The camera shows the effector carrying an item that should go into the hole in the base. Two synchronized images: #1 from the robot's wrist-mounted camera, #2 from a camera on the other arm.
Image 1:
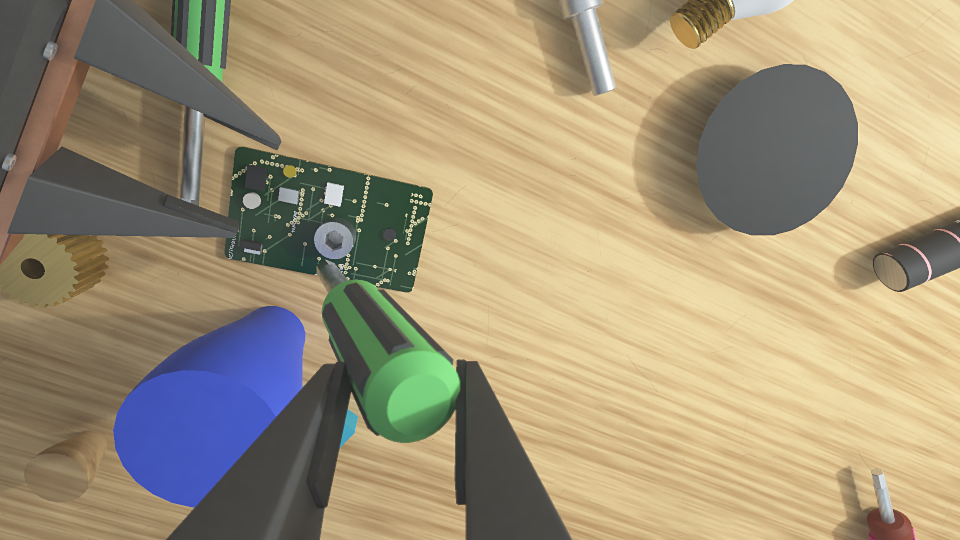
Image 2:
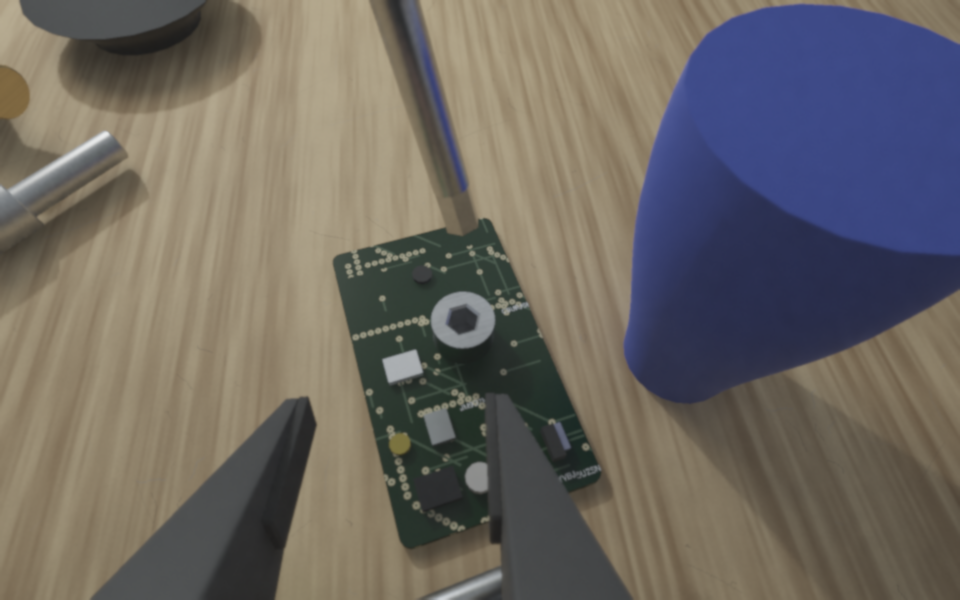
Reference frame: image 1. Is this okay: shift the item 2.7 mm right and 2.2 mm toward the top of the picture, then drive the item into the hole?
No. That move goes the wrong way. Swing the item's rear end 18.5° left and 4.2° toward the bottom of the picture, pivoting on its tip. Twist it 14.2° clockwise, as seen from its rear end. Shift the item 2.7 mm left and 2.2 mm toward the top of the picture. Then slide it straight in.
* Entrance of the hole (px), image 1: (333, 240)
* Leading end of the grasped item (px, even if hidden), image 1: (325, 268)
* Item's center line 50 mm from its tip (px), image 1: (350, 304)
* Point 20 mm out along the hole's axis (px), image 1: (324, 253)
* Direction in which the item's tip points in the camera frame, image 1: [-0.40, -0.20, 0.89]
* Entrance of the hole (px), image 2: (463, 319)
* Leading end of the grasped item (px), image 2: (463, 226)
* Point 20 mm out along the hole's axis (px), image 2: (462, 276)
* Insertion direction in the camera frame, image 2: [-0.02, 0.51, 0.86]
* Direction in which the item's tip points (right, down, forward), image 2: [0.22, 0.68, 0.70]
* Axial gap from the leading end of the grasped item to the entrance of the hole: 33.8 mm
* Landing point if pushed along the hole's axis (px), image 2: (464, 307)
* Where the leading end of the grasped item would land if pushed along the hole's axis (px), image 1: (340, 245)
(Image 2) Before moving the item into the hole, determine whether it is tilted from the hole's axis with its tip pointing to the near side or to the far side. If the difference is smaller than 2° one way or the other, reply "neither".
Near side
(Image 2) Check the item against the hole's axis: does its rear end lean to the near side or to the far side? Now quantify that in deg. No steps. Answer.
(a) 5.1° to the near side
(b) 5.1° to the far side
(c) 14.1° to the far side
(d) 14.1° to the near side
c
